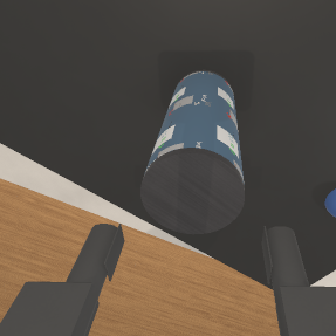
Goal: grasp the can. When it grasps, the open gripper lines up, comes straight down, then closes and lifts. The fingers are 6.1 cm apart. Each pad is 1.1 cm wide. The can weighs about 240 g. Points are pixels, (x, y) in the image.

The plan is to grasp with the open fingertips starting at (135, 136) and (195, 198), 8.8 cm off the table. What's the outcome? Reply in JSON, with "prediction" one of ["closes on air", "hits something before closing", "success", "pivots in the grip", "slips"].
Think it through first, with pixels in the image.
Way in: clear.
The fingers overlap it by 4.6 cm from their tips.
They meet a corner or a slope.
That's too steep for friction to hold.
Answer: {"prediction": "slips"}
